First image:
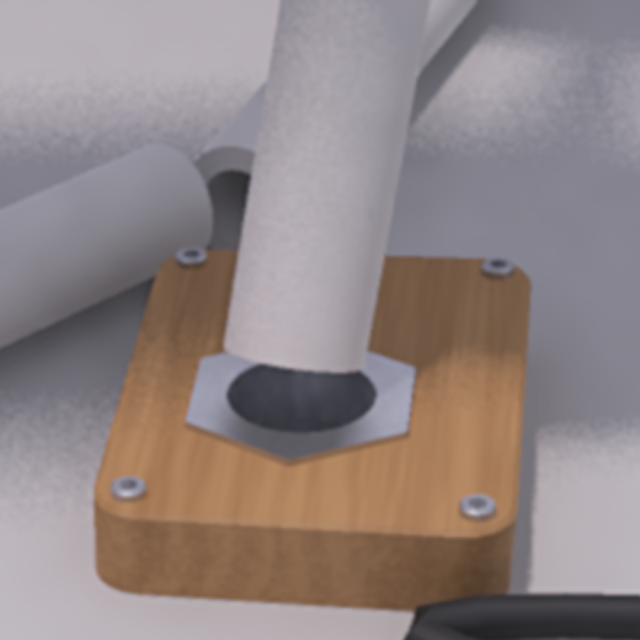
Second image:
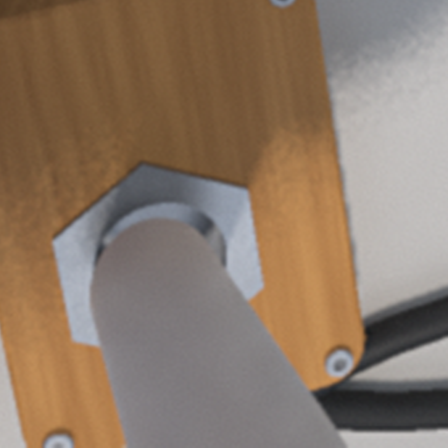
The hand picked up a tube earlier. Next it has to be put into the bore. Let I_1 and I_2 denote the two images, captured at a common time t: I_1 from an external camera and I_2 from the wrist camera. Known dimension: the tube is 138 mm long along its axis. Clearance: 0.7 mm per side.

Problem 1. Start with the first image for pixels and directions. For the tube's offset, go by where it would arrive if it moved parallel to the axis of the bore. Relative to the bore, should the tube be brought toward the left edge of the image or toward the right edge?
It should be brought toward the right edge.
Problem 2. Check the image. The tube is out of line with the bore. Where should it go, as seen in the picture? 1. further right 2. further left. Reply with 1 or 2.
1
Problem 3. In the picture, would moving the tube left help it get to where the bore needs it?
No
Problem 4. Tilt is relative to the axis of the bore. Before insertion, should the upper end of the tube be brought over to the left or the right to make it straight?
left
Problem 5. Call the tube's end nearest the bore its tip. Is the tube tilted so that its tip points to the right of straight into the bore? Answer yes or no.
no
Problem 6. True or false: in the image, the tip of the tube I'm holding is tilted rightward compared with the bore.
False
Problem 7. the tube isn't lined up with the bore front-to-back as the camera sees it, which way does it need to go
forward, toward the camera
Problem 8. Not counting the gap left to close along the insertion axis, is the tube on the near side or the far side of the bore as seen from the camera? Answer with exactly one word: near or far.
far
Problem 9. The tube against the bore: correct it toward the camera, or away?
toward the camera
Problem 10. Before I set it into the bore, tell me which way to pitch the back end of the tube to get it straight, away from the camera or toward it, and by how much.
Toward the camera by 20.2°
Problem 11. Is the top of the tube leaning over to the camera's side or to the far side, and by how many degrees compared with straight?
To the far side, 20.2 degrees.
